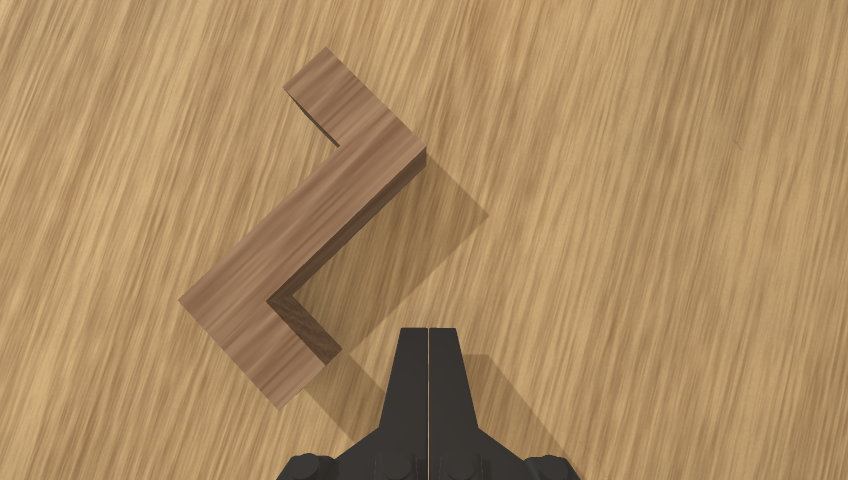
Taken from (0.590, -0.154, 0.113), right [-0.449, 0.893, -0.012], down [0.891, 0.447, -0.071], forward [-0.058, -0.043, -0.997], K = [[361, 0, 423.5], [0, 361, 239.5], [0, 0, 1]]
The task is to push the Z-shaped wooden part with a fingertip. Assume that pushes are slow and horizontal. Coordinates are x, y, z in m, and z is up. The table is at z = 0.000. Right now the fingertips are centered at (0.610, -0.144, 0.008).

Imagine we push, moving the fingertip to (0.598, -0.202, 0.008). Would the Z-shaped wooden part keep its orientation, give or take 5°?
No.
